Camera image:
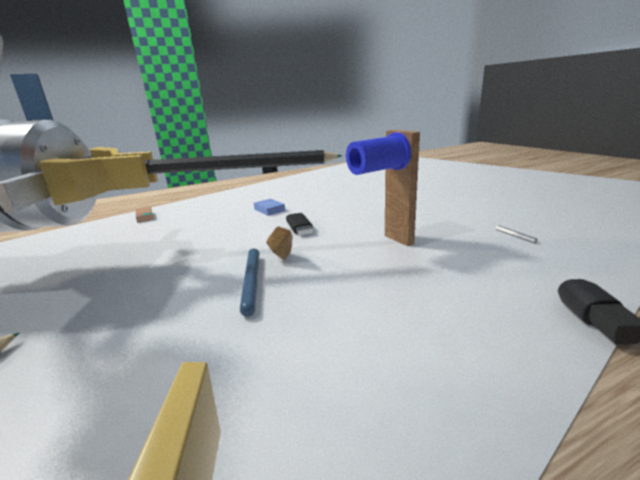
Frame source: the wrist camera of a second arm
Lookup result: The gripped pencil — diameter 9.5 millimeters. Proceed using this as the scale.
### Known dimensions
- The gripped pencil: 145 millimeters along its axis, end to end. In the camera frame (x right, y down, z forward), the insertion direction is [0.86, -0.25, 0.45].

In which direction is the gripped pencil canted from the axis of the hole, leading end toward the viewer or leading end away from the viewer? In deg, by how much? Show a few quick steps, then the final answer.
If it were straight, the gripped pencil would be seen about 57° from end-on
It's seen about 85° from end-on
Its tail end leans 85 - 57 = 28° away from the viewer, so its leading end points toward the viewer
=> 28° toward

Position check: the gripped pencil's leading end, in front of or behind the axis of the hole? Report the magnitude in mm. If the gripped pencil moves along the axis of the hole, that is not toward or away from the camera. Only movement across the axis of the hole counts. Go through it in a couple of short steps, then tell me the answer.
Leading end at x=341, y=155, hole at x=355, y=158
Gap along the axis ≈ 8.3 mm
Pushed straight in, it lands at x=351, y=154
Its miss has a component of 2.8 px away from the viewer
Scale that way ≈ 0.83 px/mm
Offset = 2.8 / 0.83 = 3.4 mm
=> 3.4 mm behind

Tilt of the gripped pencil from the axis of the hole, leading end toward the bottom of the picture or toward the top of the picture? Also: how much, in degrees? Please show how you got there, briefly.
Leading end at x=341, y=155
50 mm back along its center line: x=269, y=159
If it were straight, that would be at x=275, y=166
The difference has a component of 8.4 px toward the top of the picture
At about 1.57 px/mm, that's 8.4 / 1.57 = 5.4 mm
Its tail end leans asin(5.4 / 50) = 6° that way, so its leading end points toward the bottom of the picture
=> 6° down

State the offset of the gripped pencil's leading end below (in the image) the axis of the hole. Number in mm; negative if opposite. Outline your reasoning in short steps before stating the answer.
Leading end at x=341, y=155, hole at x=355, y=158
Gap along the axis ≈ 8.3 mm
Pushed straight in, it lands at x=351, y=154
Its miss has a component of 5.1 px toward the top of the picture
Scale that way ≈ 1.47 px/mm
Offset = 5.1 / 1.47 = 3.5 mm
=> -3.5

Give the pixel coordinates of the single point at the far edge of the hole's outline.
x=349, y=159

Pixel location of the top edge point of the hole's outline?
x=353, y=147

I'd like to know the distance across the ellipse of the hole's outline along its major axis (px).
21

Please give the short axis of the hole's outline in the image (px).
12

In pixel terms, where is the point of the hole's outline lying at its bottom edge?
x=356, y=169
